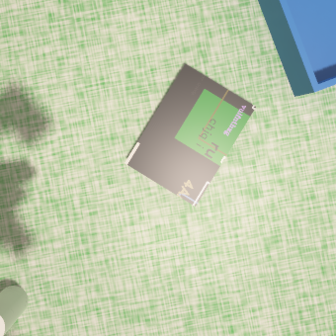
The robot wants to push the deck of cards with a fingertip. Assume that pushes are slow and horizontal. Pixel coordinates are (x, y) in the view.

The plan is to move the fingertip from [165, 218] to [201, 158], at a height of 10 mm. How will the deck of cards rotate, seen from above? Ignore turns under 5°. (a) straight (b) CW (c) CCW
c
